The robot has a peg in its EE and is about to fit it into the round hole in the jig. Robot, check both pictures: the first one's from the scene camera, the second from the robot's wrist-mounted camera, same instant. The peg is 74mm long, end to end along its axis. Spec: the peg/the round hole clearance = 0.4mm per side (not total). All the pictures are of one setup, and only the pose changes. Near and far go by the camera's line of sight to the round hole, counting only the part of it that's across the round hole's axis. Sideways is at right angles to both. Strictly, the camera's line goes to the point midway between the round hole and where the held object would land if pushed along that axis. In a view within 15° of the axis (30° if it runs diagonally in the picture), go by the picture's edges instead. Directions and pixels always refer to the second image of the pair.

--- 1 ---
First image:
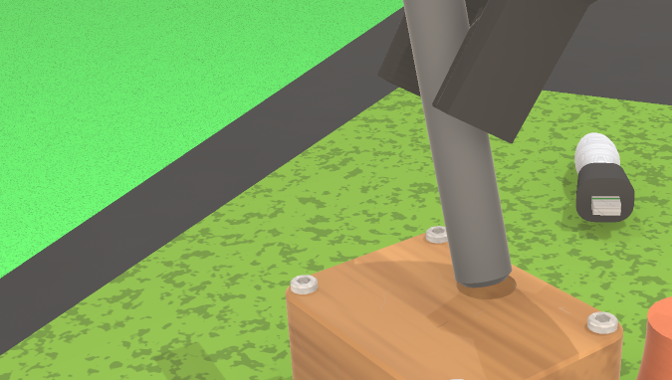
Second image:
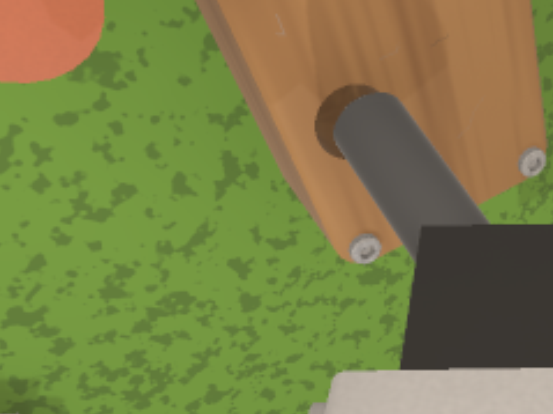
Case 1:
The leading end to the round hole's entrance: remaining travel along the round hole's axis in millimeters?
2.2 mm

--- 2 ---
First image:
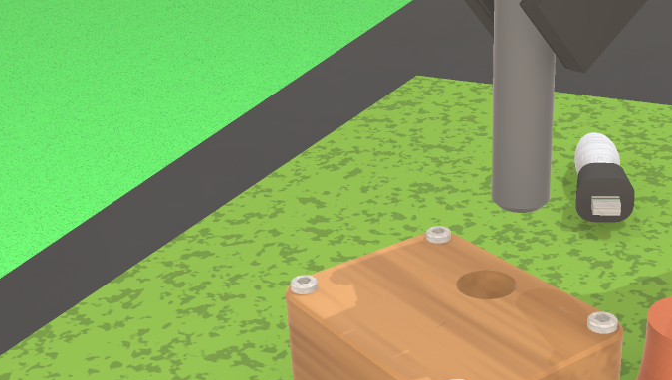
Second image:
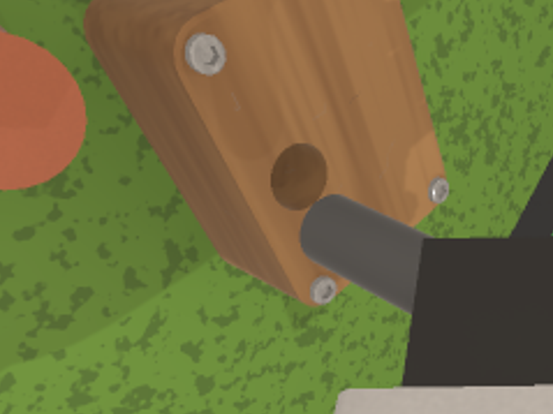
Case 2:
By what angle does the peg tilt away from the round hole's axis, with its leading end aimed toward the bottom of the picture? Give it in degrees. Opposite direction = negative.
-2.2
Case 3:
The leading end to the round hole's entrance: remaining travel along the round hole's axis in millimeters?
18.9 mm
